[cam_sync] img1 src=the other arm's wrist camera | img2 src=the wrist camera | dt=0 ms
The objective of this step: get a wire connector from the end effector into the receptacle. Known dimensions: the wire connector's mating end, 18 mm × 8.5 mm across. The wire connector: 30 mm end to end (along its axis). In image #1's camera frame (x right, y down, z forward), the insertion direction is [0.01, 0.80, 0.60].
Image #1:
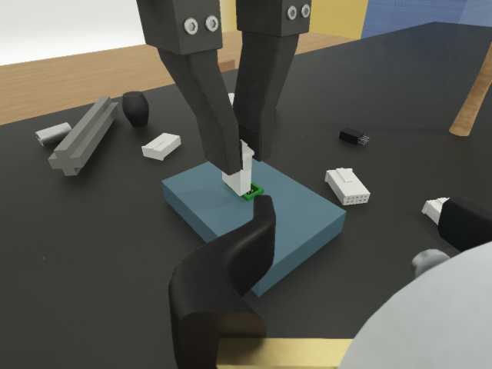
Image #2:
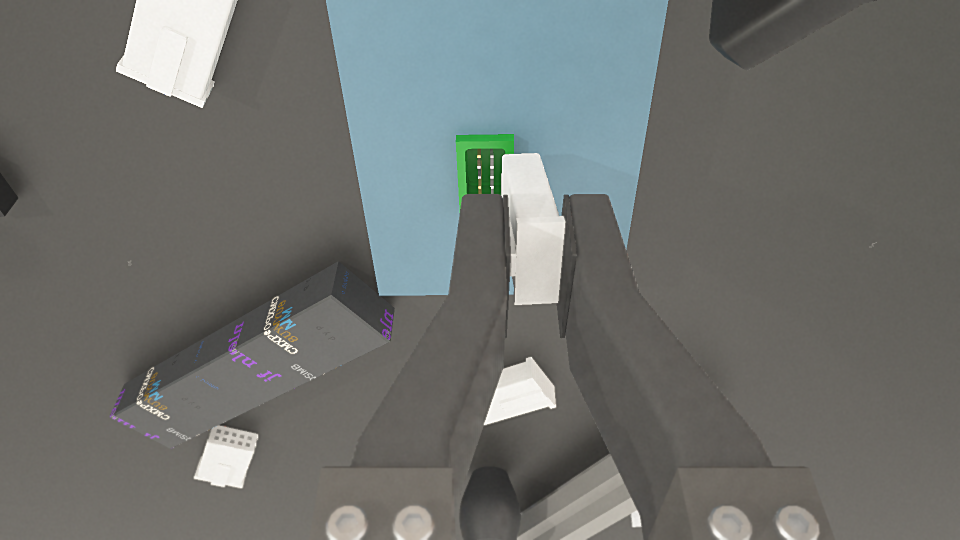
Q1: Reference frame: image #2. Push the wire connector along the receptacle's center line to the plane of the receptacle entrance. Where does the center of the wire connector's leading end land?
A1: [519, 174]
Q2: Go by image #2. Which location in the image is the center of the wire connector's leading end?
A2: [519, 188]
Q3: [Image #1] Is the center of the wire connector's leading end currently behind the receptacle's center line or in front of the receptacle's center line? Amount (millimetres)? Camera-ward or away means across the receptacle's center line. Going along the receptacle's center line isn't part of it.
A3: 6.4 mm in front
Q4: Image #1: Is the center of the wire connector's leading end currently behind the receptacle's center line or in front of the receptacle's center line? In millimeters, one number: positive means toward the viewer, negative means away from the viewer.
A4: 6.4
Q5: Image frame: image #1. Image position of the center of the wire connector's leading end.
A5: [236, 184]
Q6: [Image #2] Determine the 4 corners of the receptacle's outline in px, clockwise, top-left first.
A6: [464, 148], [505, 148], [505, 211], [467, 211]
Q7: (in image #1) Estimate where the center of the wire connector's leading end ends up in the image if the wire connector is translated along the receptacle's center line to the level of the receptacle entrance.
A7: [236, 191]
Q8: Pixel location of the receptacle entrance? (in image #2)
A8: [485, 181]
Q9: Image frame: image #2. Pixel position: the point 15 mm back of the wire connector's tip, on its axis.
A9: [528, 223]
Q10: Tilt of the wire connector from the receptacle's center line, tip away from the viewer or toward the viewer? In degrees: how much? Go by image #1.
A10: 10° away
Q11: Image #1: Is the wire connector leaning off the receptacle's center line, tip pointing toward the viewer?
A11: No
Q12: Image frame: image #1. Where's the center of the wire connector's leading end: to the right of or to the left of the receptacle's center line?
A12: Left
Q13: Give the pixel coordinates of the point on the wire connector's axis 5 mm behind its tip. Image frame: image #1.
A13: [236, 178]
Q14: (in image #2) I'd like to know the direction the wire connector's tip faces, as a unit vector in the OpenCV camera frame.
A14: [-0.07, -0.59, 0.81]
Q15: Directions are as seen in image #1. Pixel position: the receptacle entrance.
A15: [244, 185]
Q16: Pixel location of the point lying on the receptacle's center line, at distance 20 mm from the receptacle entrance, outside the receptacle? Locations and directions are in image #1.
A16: [243, 158]
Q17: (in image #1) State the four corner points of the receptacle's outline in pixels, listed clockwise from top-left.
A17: [229, 181], [240, 176], [259, 189], [248, 195]
